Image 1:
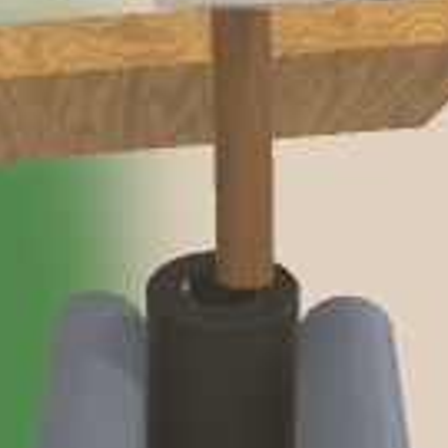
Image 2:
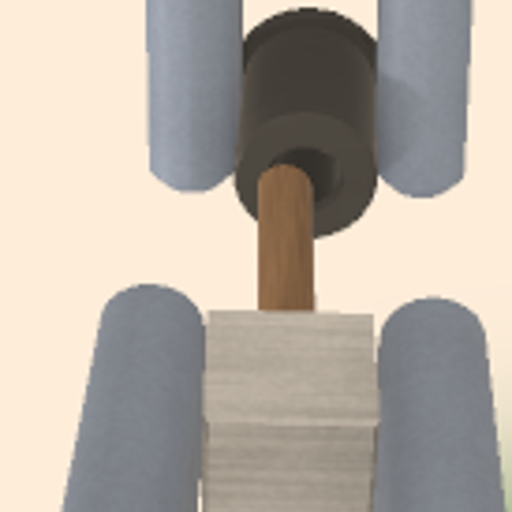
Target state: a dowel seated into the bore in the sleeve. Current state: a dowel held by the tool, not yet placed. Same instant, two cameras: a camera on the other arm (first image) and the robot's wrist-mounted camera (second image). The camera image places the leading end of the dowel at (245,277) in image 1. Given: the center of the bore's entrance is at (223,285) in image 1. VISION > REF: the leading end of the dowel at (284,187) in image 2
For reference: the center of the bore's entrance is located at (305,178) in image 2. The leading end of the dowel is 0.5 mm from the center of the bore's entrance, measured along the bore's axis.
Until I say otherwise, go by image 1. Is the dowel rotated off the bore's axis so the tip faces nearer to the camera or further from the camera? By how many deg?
7 degrees nearer
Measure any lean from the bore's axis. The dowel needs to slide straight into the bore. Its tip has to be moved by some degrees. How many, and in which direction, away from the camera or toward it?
7 degrees, away from the camera.
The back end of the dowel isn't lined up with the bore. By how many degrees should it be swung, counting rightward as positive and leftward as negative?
+2°
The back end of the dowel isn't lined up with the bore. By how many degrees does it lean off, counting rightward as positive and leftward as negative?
-2°
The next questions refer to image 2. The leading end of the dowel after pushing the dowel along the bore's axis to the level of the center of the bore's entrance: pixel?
(284,184)
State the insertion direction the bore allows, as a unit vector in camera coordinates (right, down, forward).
[0.06, -0.42, 0.90]
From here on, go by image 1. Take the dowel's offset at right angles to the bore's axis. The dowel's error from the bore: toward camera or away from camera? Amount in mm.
Away from camera, 0.8 mm.
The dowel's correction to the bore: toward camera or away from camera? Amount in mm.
Toward camera, 0.8 mm.
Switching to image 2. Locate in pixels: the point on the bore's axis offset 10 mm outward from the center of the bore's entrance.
(303,226)
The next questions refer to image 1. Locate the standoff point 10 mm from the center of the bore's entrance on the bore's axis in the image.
(224,194)
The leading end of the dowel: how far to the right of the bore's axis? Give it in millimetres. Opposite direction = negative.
2.2
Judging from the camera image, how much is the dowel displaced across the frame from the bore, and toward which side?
2.2 mm toward the right
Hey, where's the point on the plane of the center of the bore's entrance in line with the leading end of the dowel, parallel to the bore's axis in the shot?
(245,281)
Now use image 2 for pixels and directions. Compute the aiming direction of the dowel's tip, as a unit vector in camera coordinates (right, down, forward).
[0.02, -0.53, 0.85]
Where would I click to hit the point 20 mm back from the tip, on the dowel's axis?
(286,308)
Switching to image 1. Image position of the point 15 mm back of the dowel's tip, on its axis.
(242,132)
